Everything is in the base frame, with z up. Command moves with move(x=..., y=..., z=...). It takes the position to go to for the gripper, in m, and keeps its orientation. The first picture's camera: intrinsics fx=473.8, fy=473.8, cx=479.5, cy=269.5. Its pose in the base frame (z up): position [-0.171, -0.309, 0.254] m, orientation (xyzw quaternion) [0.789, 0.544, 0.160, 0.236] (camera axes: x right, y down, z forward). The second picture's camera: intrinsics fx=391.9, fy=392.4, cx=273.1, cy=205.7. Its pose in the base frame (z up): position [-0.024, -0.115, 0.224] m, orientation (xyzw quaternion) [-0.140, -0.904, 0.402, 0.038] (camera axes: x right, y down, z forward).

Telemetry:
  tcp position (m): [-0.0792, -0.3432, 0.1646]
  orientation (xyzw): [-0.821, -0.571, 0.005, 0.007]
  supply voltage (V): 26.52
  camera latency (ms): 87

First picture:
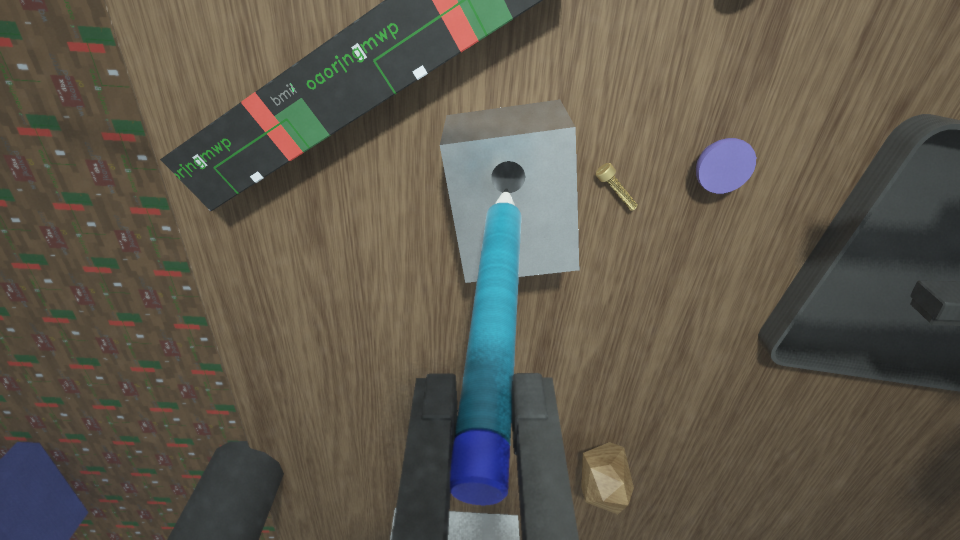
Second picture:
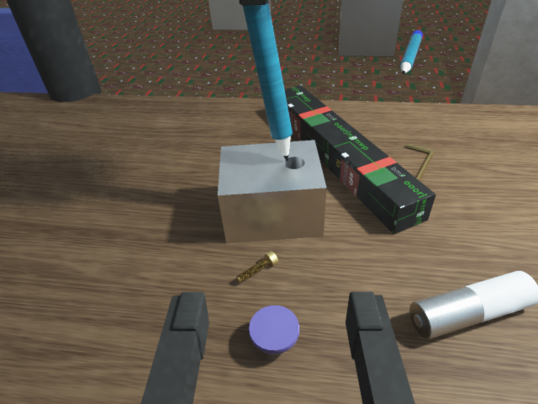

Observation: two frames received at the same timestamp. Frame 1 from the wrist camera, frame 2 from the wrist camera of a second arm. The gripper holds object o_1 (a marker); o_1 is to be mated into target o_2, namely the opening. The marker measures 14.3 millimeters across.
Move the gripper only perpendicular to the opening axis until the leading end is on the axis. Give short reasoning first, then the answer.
Now at [-0.0792, -0.3432, 0.1646]
Move by [-0.0045, 0.0025, 0.0000]
x: -0.0792 - 0.0045 = -0.0837
y: -0.3432 + 0.0025 = -0.3407
z: 0.1646 + 0.0000 = 0.1646
Answer: move(x=-0.0837, y=-0.3407, z=0.1646)

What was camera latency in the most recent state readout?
87 ms
